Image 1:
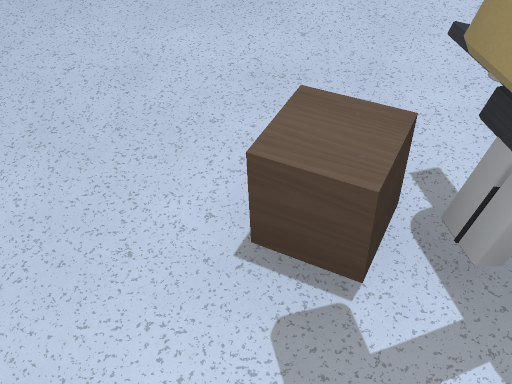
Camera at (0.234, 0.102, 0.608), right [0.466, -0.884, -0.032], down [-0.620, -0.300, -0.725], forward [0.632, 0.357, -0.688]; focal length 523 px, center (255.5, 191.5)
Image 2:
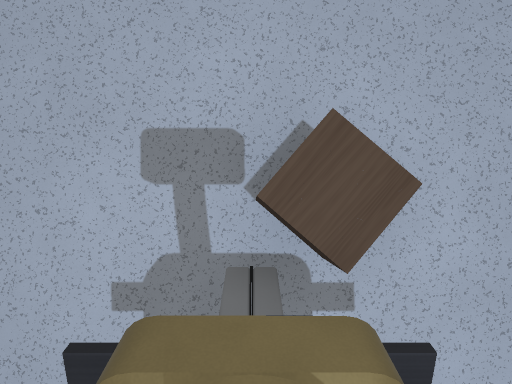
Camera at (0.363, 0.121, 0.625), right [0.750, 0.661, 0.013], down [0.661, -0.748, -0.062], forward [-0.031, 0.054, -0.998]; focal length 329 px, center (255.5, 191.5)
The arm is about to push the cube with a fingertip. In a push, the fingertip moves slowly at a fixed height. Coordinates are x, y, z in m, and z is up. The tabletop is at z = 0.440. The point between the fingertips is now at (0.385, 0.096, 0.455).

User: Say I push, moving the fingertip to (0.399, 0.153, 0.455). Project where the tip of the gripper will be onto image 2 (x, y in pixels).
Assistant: (344, 212)

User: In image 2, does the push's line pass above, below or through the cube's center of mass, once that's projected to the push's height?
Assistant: Below it

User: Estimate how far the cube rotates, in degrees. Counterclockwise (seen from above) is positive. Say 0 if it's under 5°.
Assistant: 45
